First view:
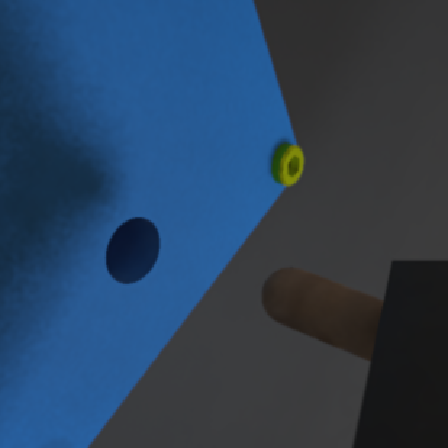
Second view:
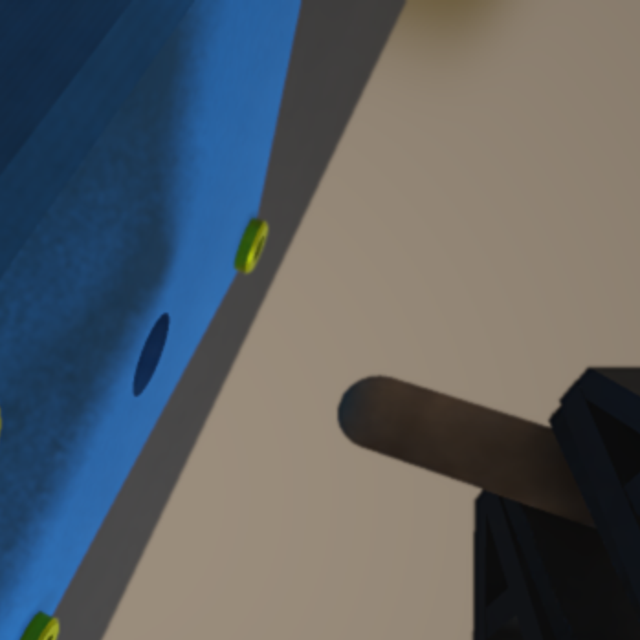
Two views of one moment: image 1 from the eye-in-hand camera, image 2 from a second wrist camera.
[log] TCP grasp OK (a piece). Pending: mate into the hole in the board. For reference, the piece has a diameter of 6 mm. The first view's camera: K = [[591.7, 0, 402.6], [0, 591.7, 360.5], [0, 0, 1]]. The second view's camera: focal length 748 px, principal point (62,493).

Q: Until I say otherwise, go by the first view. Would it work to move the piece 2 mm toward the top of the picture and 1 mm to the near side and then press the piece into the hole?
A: No. That move goes the wrong way. Shift the piece 2 mm toward the bottom of the picture and 1 mm to the near side. Then slide it straight in.

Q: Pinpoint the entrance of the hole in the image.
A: (134,251)

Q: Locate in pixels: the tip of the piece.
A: (267,287)

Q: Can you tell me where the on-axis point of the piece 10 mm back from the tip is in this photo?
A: (351,320)

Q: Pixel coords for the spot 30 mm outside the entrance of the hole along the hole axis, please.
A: (376,357)

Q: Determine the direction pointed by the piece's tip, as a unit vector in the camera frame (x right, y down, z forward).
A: [-0.89, -0.36, 0.28]

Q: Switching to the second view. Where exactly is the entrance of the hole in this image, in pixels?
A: (151,355)

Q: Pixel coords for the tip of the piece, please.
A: (340,400)

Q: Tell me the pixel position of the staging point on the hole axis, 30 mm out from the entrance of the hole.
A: (519,489)

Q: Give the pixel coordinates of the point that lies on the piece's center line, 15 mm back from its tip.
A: (536,465)

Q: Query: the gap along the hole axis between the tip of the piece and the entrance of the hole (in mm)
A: 16 mm

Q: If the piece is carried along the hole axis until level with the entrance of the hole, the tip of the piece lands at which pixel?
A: (163,337)

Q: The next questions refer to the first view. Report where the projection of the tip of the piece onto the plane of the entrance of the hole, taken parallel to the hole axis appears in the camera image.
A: (150,237)

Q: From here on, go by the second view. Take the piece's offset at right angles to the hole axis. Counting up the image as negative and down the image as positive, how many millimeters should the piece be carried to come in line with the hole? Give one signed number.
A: +2 mm

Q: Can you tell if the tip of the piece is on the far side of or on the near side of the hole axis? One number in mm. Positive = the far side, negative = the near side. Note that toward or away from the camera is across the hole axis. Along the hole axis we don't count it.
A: 2
